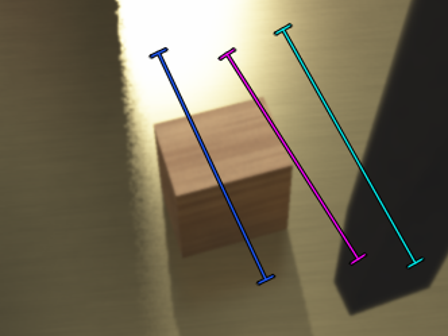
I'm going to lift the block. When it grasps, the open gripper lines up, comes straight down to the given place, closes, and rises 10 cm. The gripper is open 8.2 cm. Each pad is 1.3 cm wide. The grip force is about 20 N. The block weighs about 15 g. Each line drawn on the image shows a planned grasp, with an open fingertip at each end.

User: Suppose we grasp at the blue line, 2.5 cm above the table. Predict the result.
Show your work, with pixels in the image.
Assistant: Open fingertips: (158, 52) and (265, 279)
Way in: clear.
The fingers overlap it by 0.8 cm from their tips.
Width at the pads: 2.4 cm
Once gripped, the pads press on it head-on.
Weight: about 15 g
Center of mass: (222, 178), 0.3 cm horizontally from the middle of where it's gripped
The pads can hold that.
Answer: It's held firmly, and lifts cleanly.
